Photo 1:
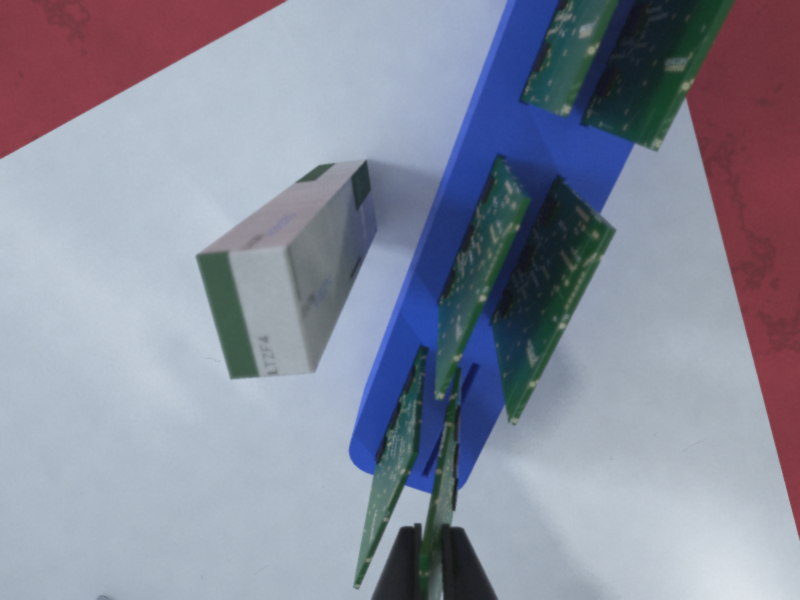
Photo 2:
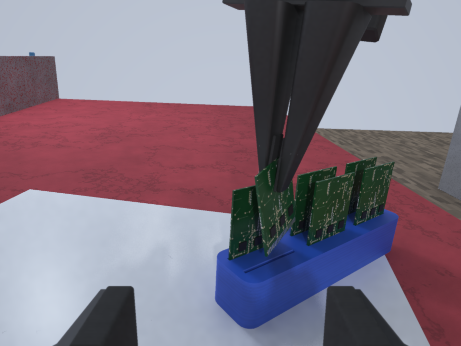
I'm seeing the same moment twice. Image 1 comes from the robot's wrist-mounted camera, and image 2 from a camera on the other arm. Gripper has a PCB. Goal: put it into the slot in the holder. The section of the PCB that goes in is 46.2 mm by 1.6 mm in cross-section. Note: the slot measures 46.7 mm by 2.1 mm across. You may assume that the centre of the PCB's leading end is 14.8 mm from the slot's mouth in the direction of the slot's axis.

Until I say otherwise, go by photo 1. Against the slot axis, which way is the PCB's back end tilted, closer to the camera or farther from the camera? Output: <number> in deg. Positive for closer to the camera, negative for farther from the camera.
-9
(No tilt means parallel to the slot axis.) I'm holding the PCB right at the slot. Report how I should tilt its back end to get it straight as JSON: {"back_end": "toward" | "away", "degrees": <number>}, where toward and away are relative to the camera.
{"back_end": "toward", "degrees": 9}
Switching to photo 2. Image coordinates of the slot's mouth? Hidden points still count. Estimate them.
[270, 260]
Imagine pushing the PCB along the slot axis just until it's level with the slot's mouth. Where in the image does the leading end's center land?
[279, 255]
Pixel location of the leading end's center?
[281, 237]
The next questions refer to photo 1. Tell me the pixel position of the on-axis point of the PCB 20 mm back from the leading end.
[448, 482]
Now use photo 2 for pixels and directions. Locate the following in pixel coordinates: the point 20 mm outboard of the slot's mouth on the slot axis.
[273, 234]
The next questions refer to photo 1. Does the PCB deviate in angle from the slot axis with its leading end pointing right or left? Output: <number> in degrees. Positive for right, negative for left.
8
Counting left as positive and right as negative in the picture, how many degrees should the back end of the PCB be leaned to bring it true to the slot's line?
-8°
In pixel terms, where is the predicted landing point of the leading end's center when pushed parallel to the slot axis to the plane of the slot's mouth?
[456, 399]
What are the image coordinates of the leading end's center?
[457, 427]
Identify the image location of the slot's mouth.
[448, 422]
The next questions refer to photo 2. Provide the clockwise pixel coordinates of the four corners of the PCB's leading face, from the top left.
[293, 220], [295, 220], [267, 256], [265, 256]
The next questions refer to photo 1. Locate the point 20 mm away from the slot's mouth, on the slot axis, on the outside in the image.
[449, 463]
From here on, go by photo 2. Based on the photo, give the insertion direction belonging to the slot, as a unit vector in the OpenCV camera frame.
[-0.05, 0.95, 0.32]
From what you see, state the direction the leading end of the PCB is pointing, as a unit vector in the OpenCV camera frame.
[0.15, 0.91, 0.38]
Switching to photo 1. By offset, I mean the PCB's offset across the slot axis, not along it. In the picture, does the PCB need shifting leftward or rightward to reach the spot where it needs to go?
It needs shifting leftward.
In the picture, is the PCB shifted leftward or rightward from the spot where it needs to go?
It's shifted rightward.
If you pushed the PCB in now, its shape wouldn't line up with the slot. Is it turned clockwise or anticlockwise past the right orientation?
It's turned anticlockwise past it.
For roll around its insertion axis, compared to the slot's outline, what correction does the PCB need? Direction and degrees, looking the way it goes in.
Clockwise 19°
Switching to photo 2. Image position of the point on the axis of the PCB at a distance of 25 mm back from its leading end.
[278, 205]
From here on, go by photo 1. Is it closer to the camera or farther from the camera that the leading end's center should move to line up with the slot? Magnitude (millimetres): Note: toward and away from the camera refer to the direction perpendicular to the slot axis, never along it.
8.8 mm farther
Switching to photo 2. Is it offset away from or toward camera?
Away
